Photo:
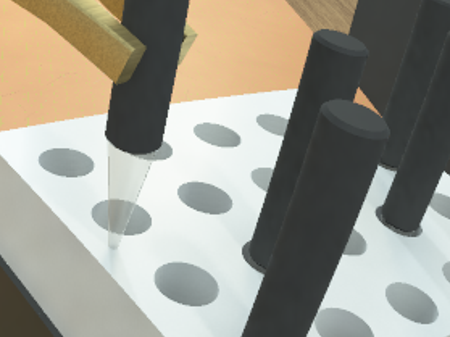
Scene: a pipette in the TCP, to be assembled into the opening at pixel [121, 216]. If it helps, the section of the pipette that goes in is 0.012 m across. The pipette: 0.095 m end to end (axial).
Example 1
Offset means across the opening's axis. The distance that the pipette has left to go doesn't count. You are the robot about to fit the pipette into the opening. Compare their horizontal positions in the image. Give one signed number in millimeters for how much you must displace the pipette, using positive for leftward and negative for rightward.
-0.7 mm

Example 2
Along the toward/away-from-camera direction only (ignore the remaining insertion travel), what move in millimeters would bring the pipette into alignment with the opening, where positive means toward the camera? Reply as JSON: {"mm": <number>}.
{"mm": -14.5}
